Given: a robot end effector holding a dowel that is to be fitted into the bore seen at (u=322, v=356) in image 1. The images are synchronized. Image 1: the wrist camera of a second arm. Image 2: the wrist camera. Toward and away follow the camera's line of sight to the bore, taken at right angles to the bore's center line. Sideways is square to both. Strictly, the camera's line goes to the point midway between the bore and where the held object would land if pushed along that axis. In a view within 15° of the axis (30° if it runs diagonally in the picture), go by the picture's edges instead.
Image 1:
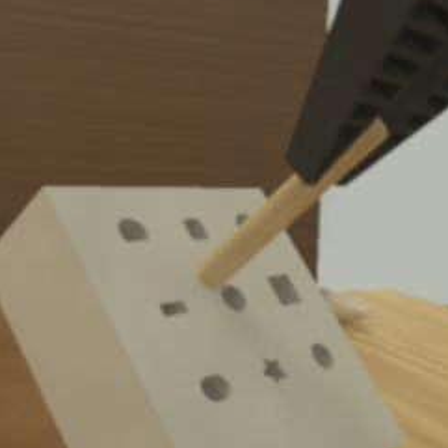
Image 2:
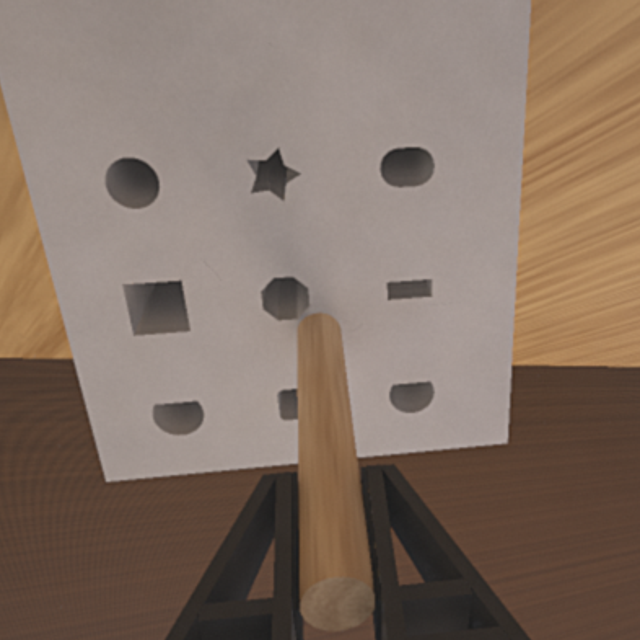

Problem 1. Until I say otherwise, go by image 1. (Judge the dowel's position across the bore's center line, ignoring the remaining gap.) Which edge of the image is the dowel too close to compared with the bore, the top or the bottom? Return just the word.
top
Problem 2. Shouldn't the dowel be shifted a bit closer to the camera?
No
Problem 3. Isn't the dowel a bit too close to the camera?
Yes
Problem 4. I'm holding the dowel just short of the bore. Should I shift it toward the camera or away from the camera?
I should shift it away from the camera.
